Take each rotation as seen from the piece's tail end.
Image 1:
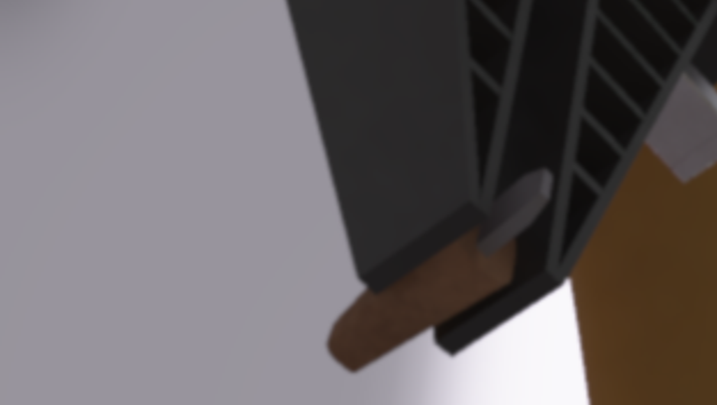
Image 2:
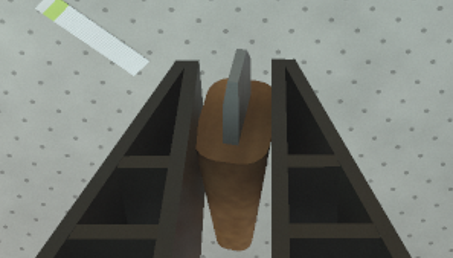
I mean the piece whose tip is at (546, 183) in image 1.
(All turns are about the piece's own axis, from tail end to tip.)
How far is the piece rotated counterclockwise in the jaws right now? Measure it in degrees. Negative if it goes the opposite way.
9.2
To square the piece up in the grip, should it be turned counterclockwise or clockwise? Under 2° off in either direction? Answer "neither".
Clockwise
